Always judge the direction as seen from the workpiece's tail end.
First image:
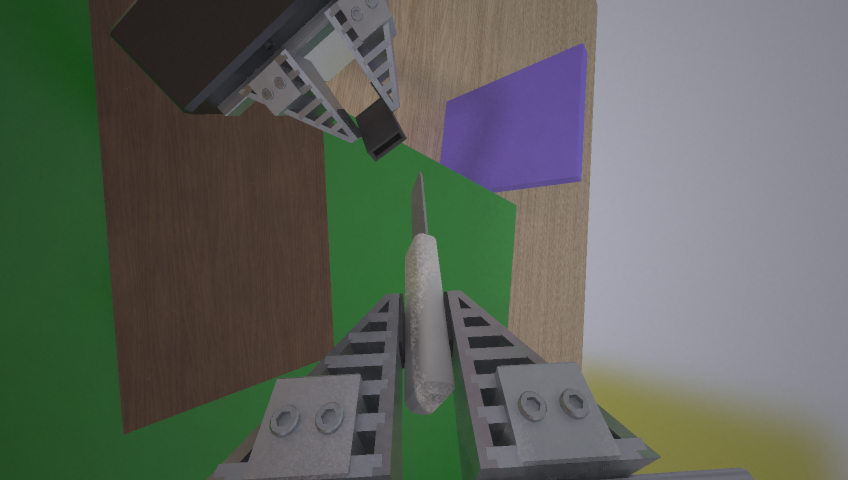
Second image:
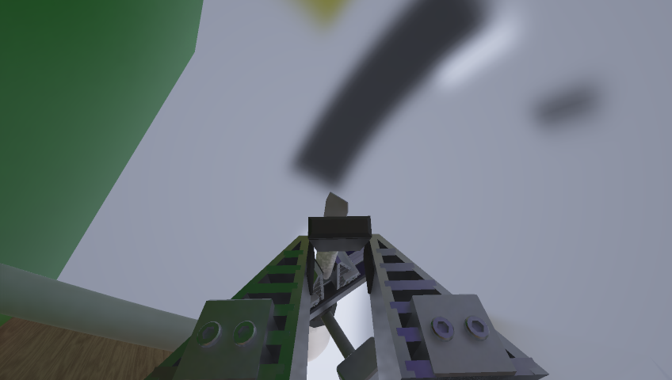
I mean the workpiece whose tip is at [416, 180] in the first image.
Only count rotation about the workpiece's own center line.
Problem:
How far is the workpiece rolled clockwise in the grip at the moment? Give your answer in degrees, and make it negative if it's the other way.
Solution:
23
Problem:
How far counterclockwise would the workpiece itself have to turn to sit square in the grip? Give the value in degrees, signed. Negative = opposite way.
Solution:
23
